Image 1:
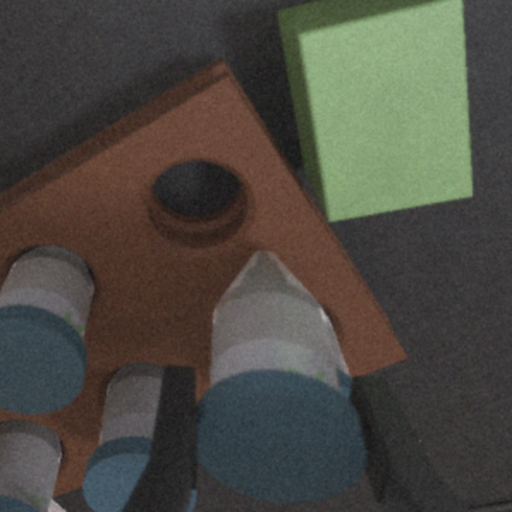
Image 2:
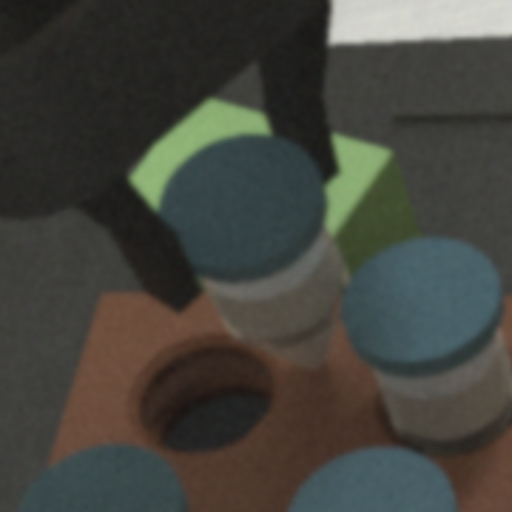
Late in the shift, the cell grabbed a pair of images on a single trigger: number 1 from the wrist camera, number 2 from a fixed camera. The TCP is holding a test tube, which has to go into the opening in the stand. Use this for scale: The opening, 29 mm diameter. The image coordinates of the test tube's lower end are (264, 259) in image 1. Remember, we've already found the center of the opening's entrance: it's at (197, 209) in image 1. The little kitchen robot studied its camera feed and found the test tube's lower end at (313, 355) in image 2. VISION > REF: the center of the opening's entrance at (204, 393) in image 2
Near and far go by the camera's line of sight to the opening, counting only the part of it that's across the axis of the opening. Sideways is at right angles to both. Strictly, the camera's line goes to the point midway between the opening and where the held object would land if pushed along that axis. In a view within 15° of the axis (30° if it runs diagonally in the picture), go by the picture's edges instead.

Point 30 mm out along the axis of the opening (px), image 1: (200, 275)
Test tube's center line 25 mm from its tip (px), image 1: (268, 324)
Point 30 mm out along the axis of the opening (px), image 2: (165, 303)
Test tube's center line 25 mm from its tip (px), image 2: (282, 291)
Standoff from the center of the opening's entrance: 2.6 mm
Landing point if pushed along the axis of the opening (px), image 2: (316, 363)
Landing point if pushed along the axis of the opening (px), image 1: (262, 254)
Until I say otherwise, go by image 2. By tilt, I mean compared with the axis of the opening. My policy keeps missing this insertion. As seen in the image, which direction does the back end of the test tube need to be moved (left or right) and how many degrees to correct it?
Right, 3 degrees
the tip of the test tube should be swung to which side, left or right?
left
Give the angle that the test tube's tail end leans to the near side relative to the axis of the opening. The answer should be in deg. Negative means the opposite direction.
6
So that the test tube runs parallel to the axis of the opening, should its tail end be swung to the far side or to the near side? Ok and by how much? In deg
Far side, 6°
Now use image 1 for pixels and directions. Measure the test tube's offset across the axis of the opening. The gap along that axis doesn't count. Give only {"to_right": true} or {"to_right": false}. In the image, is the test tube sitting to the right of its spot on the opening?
{"to_right": true}
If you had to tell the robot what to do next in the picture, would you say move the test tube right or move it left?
I'd say move it left.
